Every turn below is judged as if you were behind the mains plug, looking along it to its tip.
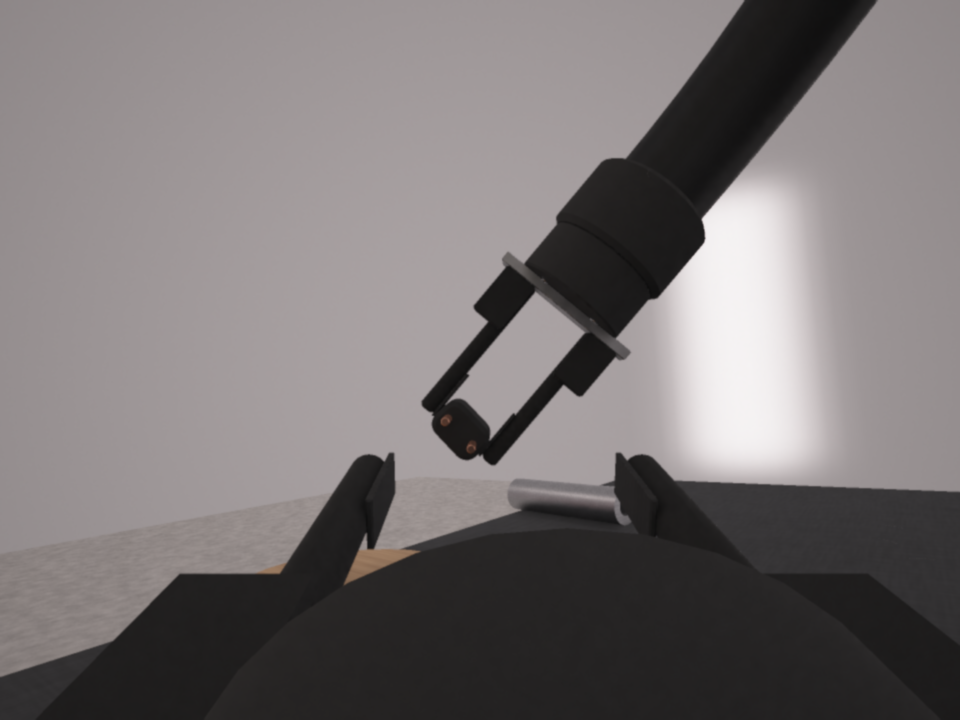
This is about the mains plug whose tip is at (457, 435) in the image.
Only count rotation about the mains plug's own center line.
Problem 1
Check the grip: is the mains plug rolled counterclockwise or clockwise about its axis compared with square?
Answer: Counterclockwise
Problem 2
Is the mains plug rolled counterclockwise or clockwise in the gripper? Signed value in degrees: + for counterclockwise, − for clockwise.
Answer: 6
